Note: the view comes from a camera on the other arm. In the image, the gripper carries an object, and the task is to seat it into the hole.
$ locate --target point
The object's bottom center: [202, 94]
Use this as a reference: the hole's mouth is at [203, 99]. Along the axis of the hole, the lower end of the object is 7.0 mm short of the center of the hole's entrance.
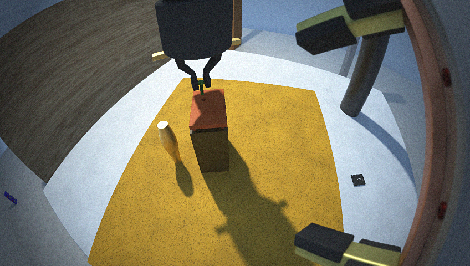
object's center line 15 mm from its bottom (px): [201, 85]
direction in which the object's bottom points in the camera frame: [0.00, 0.67, 0.74]
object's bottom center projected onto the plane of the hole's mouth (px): [202, 98]
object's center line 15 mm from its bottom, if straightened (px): [201, 85]
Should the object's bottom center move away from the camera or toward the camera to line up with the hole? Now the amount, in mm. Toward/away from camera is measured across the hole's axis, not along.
Unclear from this view: somewhere between 10 mm toward and 1 mm away. A closer look or another angle would help.
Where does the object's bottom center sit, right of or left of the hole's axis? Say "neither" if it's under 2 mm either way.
neither
